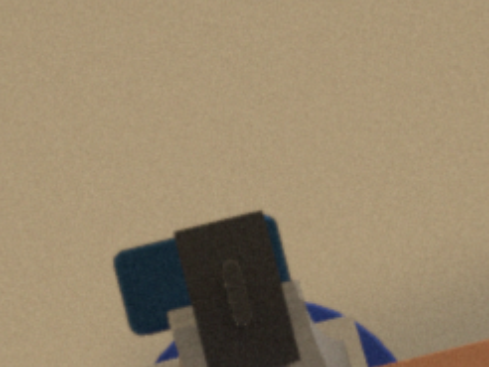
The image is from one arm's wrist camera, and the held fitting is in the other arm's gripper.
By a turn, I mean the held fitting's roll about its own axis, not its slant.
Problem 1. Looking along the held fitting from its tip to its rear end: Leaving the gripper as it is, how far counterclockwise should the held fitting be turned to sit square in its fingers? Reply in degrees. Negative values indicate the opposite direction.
0
